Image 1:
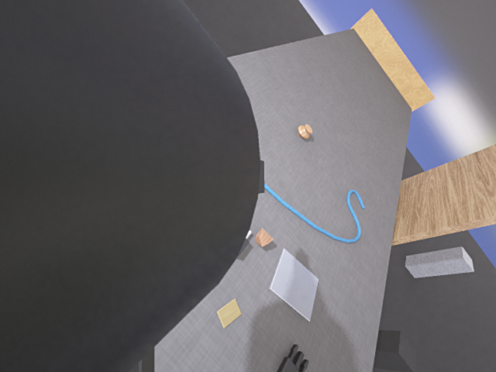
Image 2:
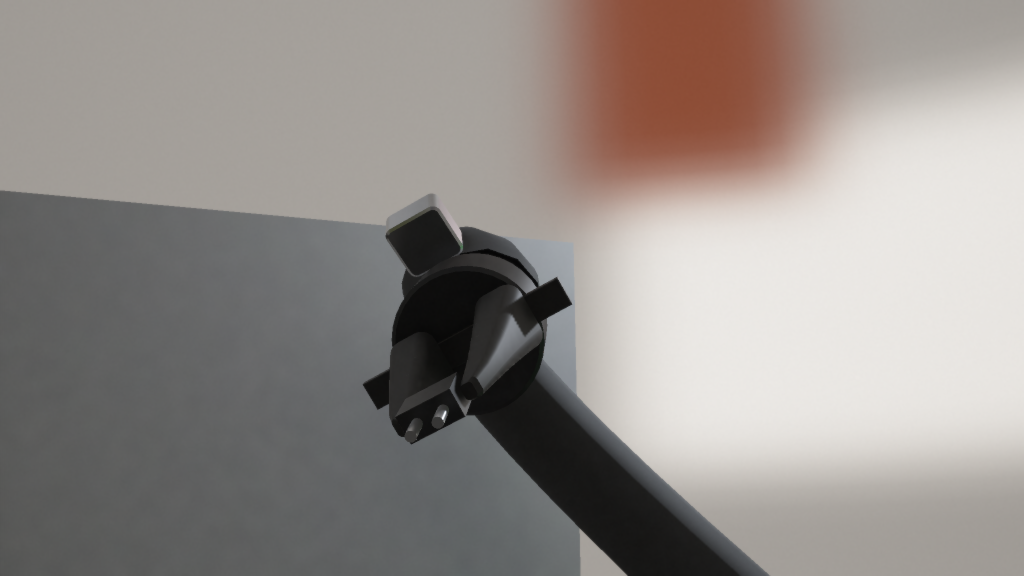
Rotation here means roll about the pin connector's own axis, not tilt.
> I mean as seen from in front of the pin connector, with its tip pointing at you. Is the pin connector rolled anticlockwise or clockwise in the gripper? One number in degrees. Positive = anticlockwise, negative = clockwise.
-1
